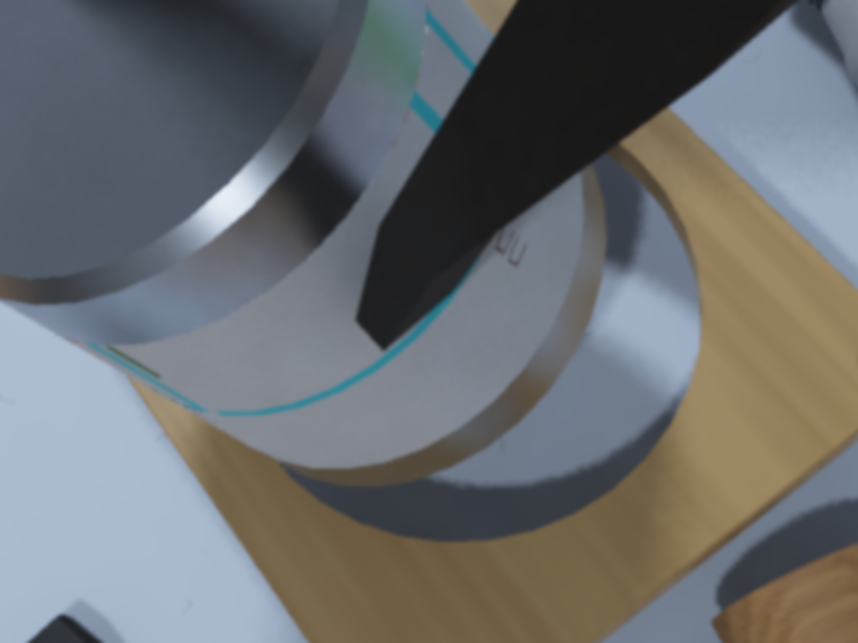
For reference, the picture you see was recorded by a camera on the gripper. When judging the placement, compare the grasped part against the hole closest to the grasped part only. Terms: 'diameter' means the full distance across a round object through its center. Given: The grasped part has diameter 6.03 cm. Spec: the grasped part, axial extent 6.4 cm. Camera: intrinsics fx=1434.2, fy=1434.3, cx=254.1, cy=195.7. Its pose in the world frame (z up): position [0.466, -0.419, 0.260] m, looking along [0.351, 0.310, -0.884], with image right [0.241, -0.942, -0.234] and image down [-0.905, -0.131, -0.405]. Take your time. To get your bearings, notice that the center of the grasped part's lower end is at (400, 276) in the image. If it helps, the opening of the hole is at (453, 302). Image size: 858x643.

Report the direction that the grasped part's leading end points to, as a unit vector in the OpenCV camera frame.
[0.54, 0.44, 0.72]

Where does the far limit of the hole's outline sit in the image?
(381, 107)

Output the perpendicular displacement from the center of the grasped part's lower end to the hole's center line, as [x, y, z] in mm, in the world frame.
[0.9, -6.1, 0.0]

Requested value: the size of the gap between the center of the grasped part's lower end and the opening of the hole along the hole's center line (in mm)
9.9 mm

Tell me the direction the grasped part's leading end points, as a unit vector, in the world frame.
[-0.01, -0.35, -0.94]

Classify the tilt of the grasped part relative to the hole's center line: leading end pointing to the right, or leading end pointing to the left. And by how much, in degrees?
Right, 17 deg

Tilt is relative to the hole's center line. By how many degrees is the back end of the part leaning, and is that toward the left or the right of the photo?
17°, toward the left.

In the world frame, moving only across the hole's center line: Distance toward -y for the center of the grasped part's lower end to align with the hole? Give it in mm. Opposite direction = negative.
6.1

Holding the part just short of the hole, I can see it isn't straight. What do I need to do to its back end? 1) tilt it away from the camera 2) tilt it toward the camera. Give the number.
2

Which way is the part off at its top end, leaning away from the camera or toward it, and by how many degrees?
Away from the camera, 11°

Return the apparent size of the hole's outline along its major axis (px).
478 px

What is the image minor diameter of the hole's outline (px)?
446 px

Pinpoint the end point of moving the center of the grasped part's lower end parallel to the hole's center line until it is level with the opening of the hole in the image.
(410, 301)

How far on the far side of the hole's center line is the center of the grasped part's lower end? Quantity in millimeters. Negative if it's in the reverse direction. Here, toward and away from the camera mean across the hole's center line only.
2.3
